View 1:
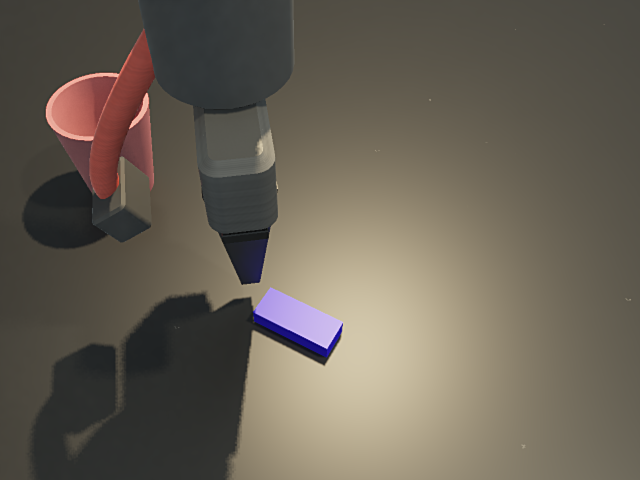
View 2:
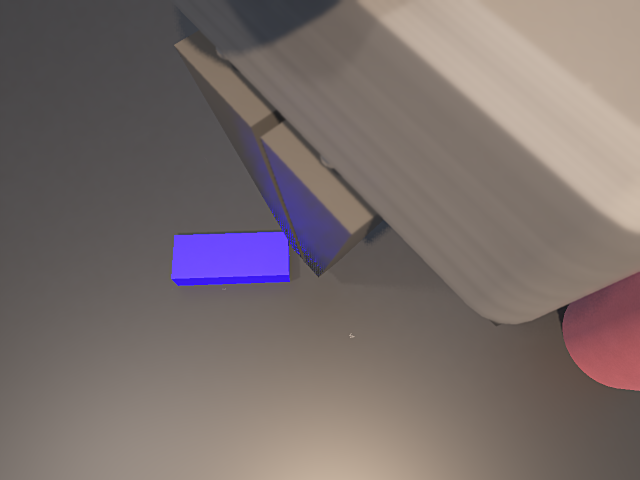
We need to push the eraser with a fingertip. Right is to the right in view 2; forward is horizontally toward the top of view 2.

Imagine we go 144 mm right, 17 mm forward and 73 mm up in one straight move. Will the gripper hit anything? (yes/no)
no
